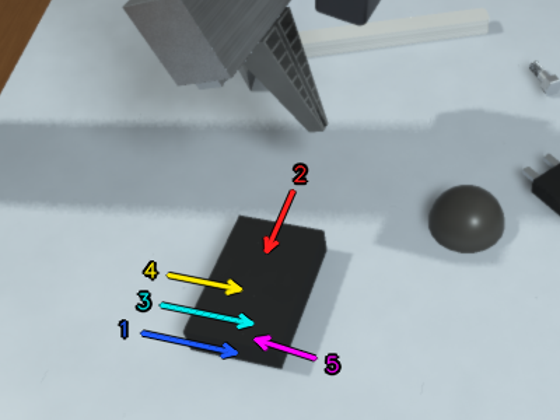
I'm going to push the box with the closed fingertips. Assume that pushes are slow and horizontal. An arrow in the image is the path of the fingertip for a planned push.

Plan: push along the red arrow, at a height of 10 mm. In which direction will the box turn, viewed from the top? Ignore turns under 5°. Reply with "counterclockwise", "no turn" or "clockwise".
no turn
